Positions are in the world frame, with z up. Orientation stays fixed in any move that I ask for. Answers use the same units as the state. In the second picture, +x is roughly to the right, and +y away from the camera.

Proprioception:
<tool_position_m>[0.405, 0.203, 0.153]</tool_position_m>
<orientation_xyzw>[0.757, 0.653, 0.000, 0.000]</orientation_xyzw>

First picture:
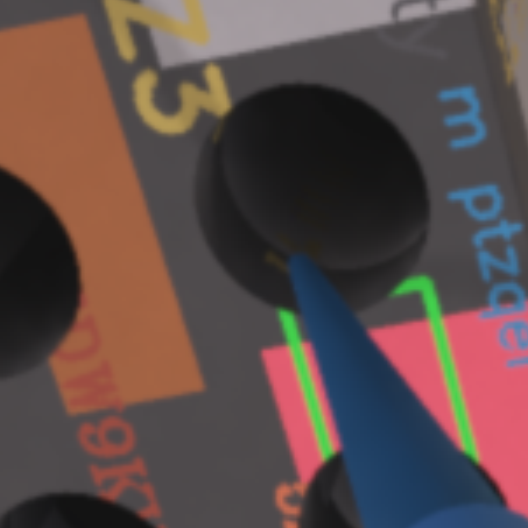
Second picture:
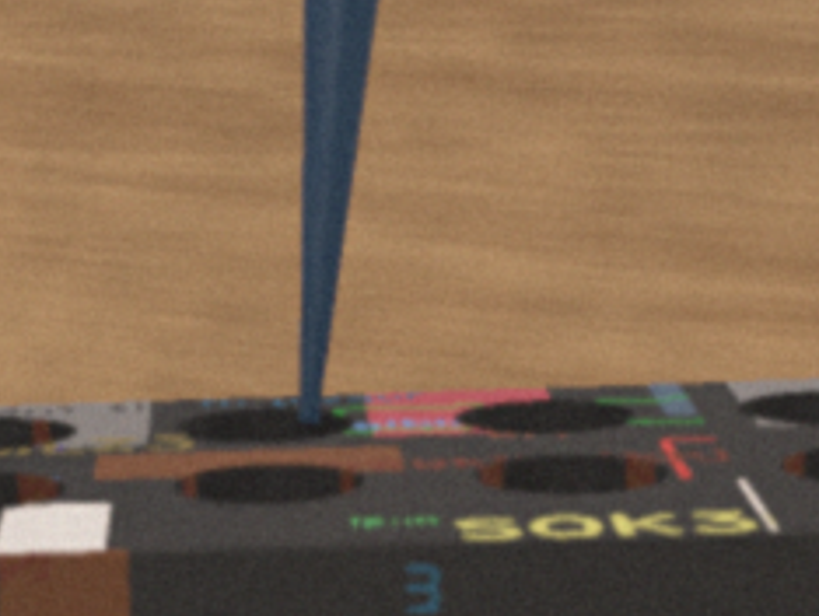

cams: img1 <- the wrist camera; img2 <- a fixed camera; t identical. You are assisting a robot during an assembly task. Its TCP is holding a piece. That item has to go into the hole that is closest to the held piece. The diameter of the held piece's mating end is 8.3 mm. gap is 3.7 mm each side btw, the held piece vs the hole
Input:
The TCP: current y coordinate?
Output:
0.203
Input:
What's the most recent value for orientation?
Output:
[0.757, 0.653, 0.000, 0.000]
